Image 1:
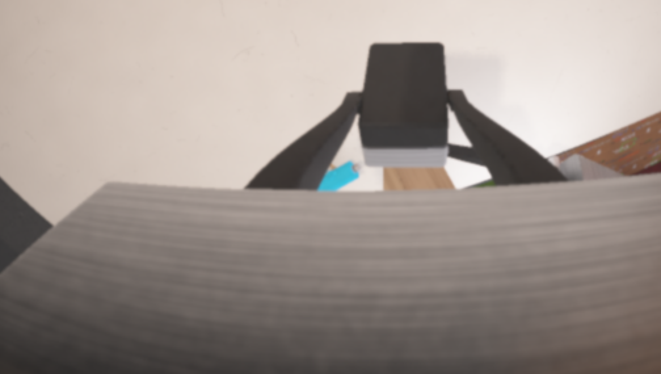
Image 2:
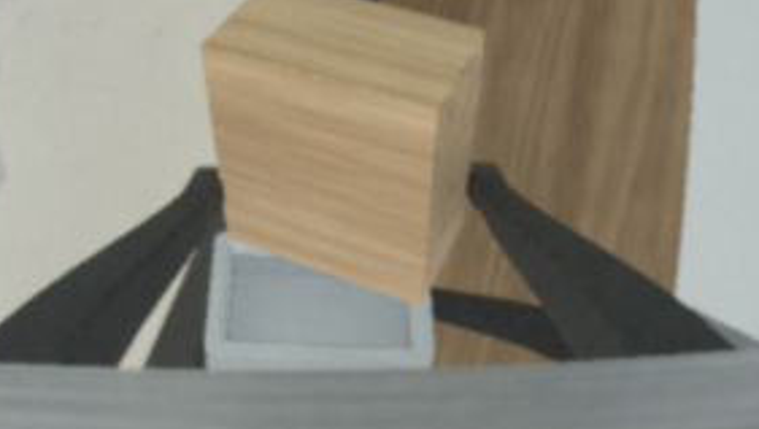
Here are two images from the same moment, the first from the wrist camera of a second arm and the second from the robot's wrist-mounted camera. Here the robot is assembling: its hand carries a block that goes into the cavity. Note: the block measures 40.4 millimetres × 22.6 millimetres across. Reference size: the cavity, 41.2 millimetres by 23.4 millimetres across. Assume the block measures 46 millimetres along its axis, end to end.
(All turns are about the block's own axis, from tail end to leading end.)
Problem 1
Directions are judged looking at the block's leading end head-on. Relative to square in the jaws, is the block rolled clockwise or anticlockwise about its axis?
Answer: anticlockwise

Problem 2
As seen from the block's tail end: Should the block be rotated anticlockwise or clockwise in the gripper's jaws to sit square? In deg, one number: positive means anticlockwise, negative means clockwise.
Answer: 26

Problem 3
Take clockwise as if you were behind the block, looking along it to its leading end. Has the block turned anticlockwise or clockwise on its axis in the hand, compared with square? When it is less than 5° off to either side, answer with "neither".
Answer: clockwise
